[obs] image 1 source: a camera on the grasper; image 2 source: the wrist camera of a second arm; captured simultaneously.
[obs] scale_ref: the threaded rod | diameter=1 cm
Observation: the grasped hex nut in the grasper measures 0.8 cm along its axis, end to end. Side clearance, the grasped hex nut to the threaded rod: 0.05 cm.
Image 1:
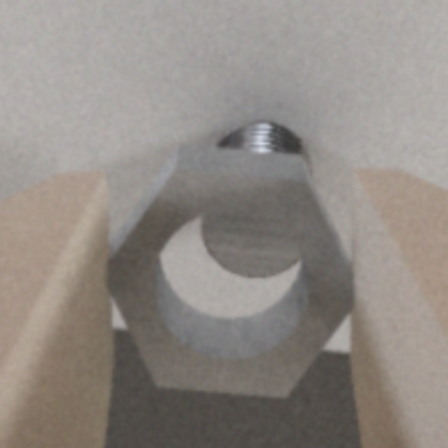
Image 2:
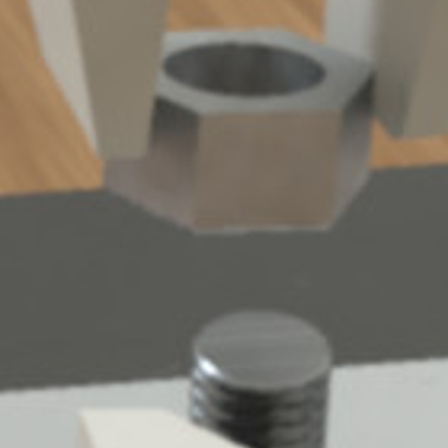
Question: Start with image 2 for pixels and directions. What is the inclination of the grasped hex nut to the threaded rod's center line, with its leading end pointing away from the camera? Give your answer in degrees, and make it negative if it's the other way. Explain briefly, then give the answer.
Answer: If it were straight, the grasped hex nut would be seen about 60° from end-on
It's seen about 68° from end-on
Its back end leans 68 - 60 = 8° away from the camera, so its leading end points towards the camera
Final answer: -8

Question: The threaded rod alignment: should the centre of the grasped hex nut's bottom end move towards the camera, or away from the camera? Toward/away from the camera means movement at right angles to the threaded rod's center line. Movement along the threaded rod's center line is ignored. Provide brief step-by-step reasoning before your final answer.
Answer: Image 2: leading end at [235, 185], threaded rod at [262, 346]
Image 1: leading end at [230, 250], threaded rod at [256, 228]
Let g be the gap along the axis, d the offset away from image 2's camera, and s the offset to the right in image 2
s ≈ -2.5 mm
In image 2 it looks 10.9 mm out along the axis: 0.83 g + 0.56 d = 10.9
In image 1 it looks 1.8 mm out along the axis: 0.39 g - 0.89 d + 0.23 s = 1.8
Solving: g = 11.5 mm, d = 2.4 mm
Final answer: Towards
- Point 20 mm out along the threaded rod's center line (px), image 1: [246, 338]
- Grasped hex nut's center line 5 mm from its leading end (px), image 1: [231, 270]
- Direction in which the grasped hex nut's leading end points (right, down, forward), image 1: [0.02, -0.17, 0.99]
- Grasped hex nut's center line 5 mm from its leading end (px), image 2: [240, 117]
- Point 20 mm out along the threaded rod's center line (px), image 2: [278, 94]
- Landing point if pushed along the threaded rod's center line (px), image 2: [228, 325]
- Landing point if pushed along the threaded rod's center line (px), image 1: [237, 194]
